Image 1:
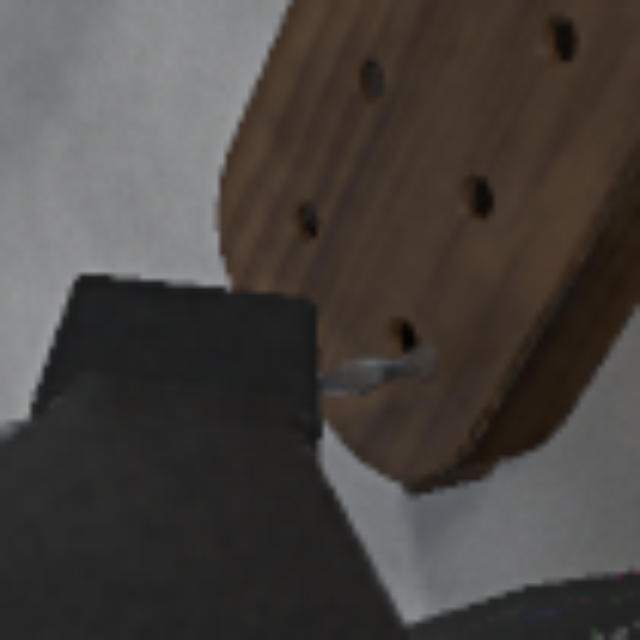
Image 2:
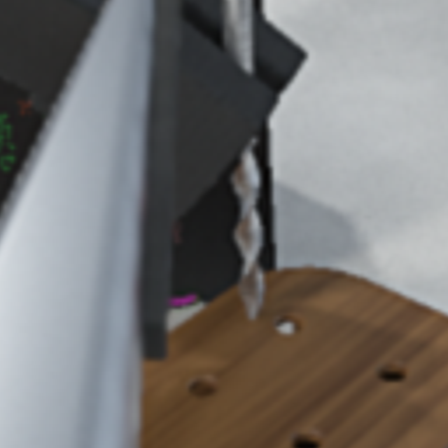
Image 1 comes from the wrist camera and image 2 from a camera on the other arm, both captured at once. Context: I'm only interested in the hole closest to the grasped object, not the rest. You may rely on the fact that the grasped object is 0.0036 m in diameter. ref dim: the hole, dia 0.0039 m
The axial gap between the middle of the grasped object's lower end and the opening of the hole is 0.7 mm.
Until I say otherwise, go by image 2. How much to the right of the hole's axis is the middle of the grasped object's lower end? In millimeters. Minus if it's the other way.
-5.2

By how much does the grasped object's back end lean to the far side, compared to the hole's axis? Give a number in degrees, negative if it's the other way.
0

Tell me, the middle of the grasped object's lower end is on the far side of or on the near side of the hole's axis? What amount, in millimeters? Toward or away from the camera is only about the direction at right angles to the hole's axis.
Far side, 1.9 mm
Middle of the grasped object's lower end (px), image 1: [433, 362]
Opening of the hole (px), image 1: [401, 341]
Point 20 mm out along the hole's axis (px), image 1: [239, 370]
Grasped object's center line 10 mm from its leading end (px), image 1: [354, 378]
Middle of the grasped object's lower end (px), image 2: [252, 312]
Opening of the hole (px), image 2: [289, 322]
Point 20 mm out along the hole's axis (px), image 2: [284, 204]
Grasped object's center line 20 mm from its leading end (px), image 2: [246, 194]
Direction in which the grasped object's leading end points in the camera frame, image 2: [0.04, 0.91, 0.42]
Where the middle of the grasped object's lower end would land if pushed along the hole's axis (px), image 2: [252, 316]
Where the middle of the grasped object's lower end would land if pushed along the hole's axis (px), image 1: [438, 361]

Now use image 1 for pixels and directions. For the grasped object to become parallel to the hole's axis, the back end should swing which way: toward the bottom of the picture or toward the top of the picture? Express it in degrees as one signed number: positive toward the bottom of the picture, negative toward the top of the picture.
0

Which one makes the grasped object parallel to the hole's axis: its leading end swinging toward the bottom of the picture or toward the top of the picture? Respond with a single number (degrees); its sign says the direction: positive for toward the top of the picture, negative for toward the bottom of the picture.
0
